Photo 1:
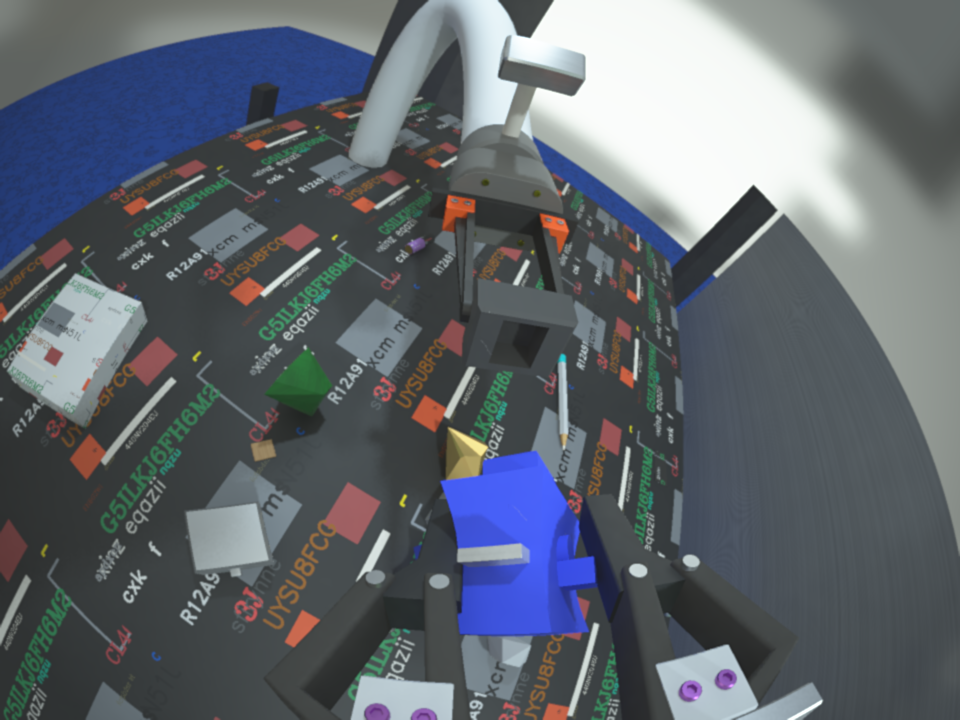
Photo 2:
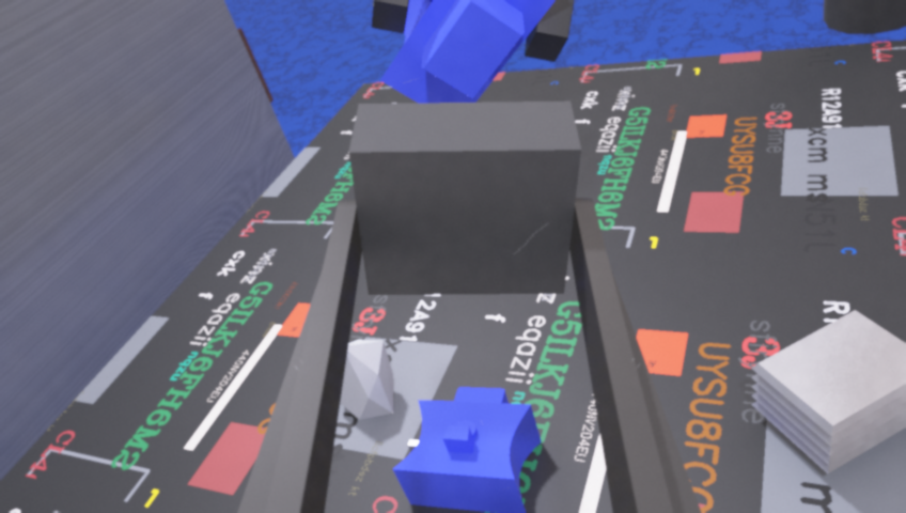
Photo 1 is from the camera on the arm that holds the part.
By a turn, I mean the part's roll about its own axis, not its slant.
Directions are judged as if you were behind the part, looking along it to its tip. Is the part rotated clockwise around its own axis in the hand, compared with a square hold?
no
